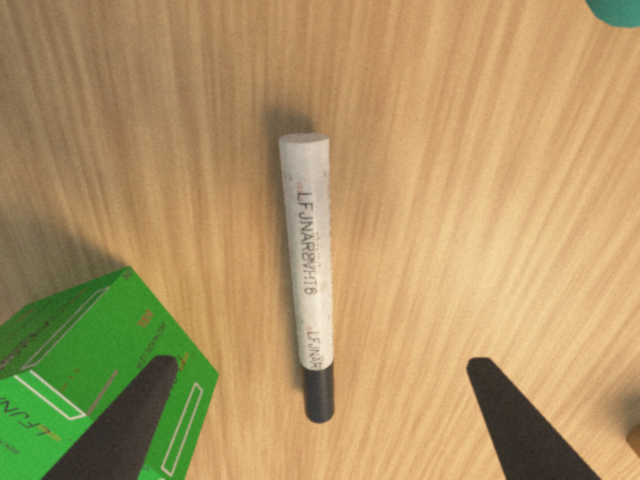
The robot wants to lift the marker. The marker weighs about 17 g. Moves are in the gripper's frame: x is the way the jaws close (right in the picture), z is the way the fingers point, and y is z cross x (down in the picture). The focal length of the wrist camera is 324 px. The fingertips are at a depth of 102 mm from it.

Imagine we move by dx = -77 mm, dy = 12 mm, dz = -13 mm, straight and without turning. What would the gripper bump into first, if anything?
The box
